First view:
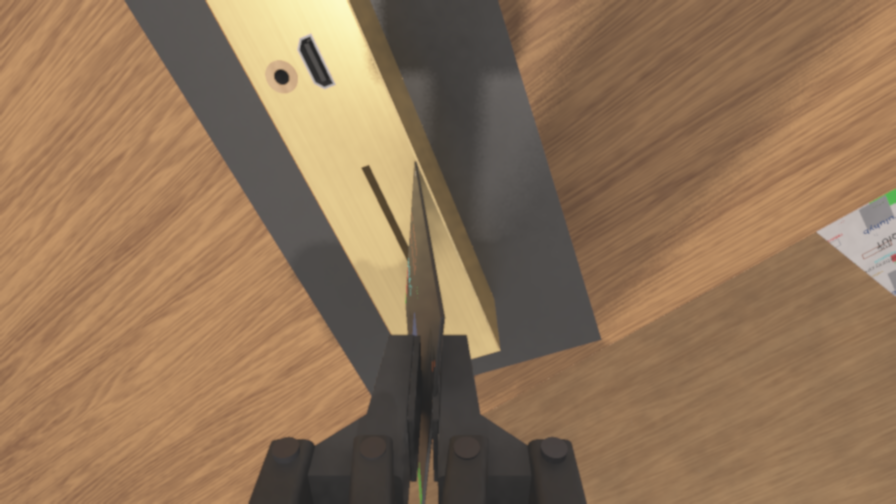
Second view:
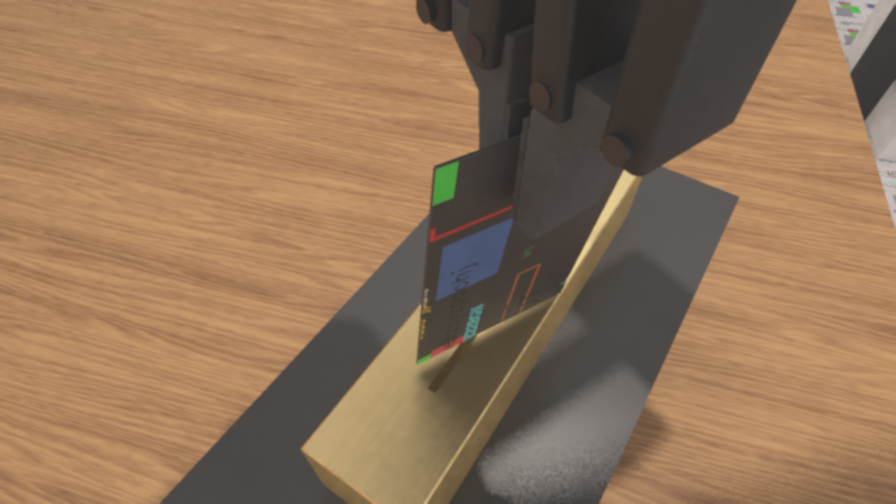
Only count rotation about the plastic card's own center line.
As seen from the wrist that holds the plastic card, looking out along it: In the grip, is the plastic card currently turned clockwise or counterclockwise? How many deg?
clockwise, 5.4°
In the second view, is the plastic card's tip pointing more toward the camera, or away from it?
away
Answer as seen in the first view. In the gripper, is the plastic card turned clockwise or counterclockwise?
clockwise
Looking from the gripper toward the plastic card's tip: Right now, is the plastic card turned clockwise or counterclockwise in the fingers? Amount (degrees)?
clockwise, 5.4°
